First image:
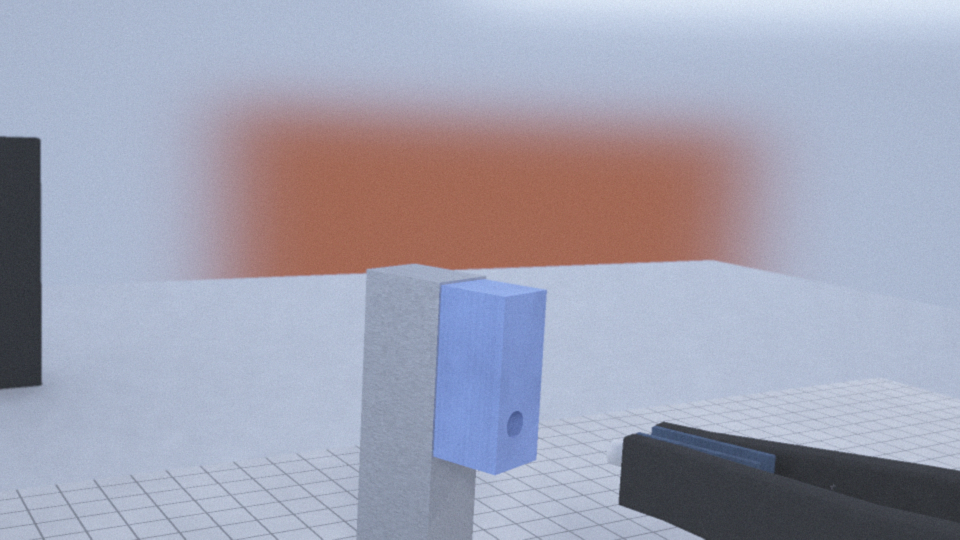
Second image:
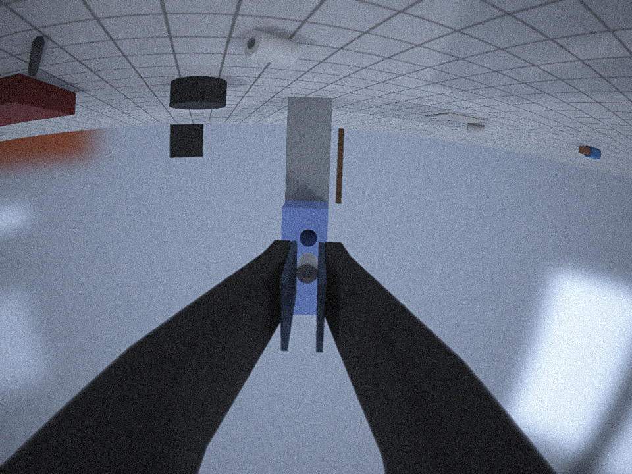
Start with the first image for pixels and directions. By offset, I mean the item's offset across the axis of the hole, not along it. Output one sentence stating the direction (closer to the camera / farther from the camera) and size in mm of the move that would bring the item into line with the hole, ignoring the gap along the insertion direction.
Move it 1.1 mm farther from the camera.
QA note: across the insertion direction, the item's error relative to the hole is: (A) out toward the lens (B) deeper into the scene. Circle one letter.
A
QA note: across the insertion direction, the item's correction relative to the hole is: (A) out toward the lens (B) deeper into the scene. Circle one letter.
B
